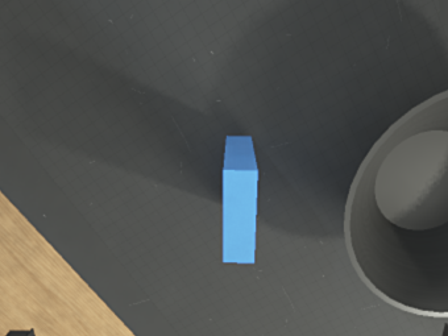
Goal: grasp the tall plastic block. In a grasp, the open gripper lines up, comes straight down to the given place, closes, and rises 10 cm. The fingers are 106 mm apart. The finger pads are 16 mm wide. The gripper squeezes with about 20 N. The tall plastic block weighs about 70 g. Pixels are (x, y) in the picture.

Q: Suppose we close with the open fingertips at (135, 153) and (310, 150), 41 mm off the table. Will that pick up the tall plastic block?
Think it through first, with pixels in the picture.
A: Way in: clear.
The fingers overlap it by 47 mm from their tips.
Width at the pads: 18 mm
Once gripped, the pads press on it head-on.
Weight: about 70 g
Center of mass: (238, 191), 23 mm horizontally from the middle of where it's gripped
The pads can hold that.
Answer: Yes.
